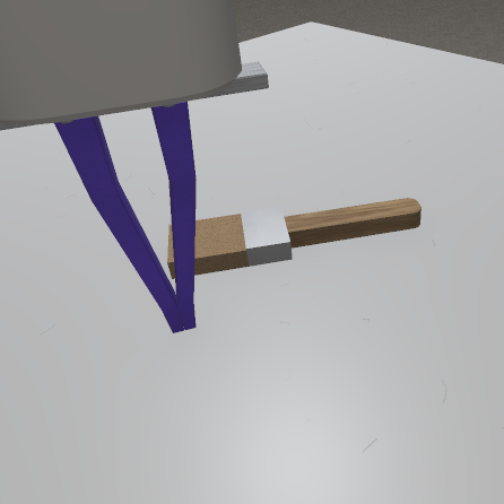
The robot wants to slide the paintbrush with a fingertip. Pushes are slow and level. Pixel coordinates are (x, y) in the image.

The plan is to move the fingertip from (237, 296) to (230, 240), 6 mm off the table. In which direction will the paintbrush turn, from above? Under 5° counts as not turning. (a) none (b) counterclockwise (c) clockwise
c
